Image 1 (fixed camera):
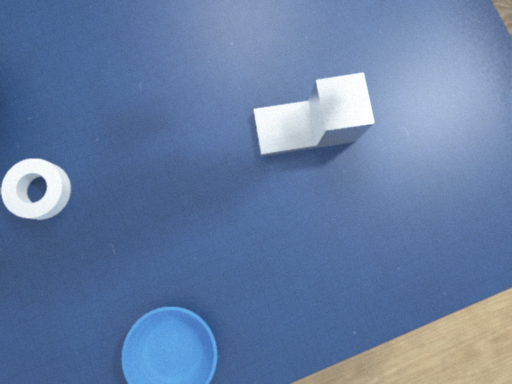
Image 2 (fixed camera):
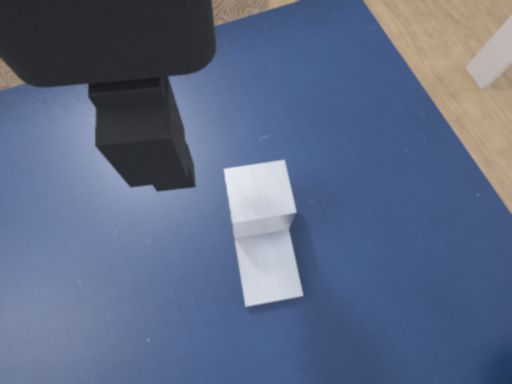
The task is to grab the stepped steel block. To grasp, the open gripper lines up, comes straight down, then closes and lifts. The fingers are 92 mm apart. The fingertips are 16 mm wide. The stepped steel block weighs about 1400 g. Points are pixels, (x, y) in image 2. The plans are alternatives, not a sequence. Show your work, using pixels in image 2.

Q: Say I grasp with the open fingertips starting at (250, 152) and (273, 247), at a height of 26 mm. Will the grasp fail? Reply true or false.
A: Way in: clear.
The fingers overlap it by 37 mm from their tips.
Width at the pads: 45 mm
Once gripped, the pads press on it head-on.
Weight: about 1400 g
Center of mass: (259, 214), 11 mm horizontally from the middle of where it's gripped
The pads can hold that.
Answer: false

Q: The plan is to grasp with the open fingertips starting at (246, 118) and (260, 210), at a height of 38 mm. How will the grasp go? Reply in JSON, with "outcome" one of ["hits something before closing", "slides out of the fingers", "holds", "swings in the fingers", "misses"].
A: Way in: a finger hits the stepped steel block at (271, 201).
Answer: {"outcome": "hits something before closing"}

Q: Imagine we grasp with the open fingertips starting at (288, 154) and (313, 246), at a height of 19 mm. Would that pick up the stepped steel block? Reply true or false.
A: Way in: clear.
Between the pads: nothing. They close 6 mm to the side of it.
Answer: false

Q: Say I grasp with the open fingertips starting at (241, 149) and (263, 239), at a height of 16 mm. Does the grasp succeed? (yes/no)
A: Way in: clear.
The fingers overlap it by 47 mm from their tips.
Width at the pads: 45 mm
Once gripped, the pads press on it head-on.
Weight: about 1400 g
Center of mass: (259, 214), 10 mm horizontally from the middle of where it's gripped
The pads can hold that.
Answer: yes

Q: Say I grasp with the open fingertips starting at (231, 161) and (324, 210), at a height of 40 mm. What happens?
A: Way in: clear.
The fingers overlap it by 24 mm from their tips.
They meet a corner or a slope.
That's too steep for friction to hold.
Answer: It slips out as the fingers close.

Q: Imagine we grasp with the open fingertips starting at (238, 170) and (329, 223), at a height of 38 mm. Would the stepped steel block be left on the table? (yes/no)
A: Way in: clear.
The fingers overlap it by 25 mm from their tips.
They meet a corner or a slope.
That's too steep for friction to hold.
Answer: yes
